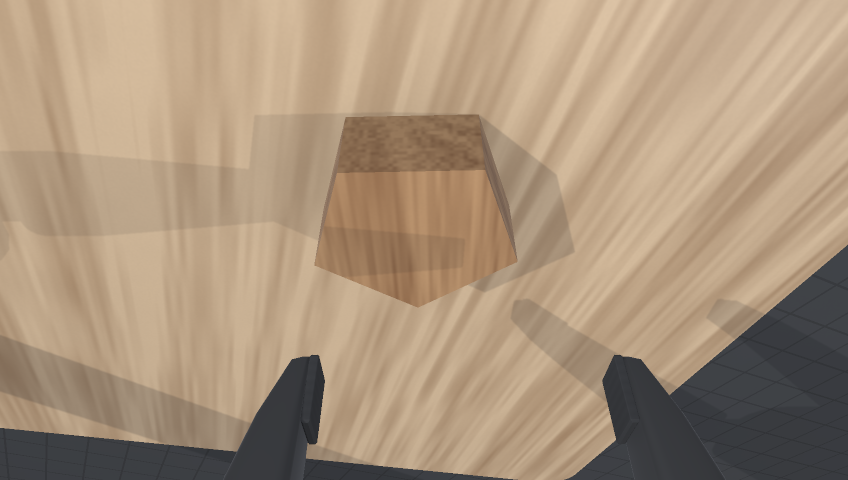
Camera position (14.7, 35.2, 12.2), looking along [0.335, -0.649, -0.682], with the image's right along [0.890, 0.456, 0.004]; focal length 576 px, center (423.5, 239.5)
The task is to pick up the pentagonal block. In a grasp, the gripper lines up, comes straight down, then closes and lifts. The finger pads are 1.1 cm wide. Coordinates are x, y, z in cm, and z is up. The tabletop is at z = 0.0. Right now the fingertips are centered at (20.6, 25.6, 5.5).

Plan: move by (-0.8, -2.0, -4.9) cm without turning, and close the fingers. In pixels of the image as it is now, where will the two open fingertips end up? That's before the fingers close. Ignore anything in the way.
(293, 245) and (505, 246)

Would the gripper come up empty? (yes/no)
yes

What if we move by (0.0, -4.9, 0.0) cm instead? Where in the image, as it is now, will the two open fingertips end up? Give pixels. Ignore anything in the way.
(263, 449) and (491, 449)

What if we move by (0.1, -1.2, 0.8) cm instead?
(305, 423) and (584, 423)

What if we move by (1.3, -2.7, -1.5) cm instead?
(339, 374) and (566, 374)

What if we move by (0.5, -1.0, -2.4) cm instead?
(338, 307) and (576, 308)

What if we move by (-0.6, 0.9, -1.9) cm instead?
(320, 268) and (594, 269)

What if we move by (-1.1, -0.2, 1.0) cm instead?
(262, 401) and (569, 401)

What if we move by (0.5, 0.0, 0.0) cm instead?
(342, 372) and (623, 372)
